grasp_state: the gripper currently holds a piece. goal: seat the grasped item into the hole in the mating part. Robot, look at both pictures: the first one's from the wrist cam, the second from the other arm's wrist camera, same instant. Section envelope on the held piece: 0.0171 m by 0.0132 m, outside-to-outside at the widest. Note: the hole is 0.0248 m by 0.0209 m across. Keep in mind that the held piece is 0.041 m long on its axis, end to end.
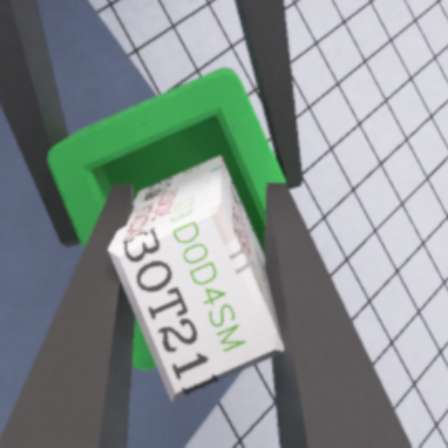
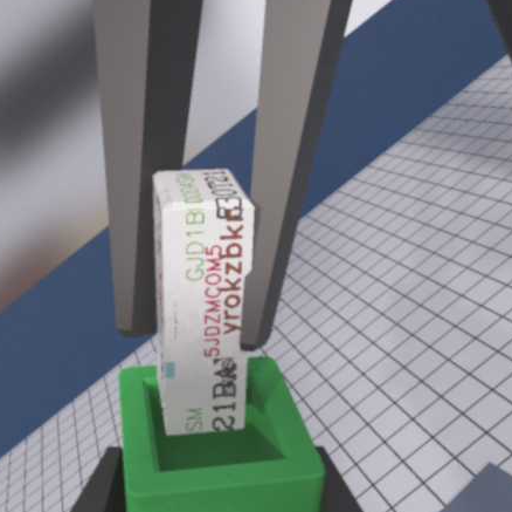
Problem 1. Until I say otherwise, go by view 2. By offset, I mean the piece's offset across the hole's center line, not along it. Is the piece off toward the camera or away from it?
away
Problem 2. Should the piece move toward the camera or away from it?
toward
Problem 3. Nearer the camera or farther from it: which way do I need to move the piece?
Nearer the camera.
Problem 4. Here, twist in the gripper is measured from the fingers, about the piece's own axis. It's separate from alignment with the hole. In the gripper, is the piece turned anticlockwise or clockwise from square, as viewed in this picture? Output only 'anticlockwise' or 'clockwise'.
anticlockwise
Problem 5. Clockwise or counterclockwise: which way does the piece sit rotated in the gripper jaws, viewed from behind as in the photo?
Counterclockwise
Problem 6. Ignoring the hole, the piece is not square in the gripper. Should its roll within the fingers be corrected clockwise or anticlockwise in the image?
Clockwise
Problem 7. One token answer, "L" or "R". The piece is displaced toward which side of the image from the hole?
L
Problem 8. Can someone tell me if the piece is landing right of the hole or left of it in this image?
It's landing left of it.
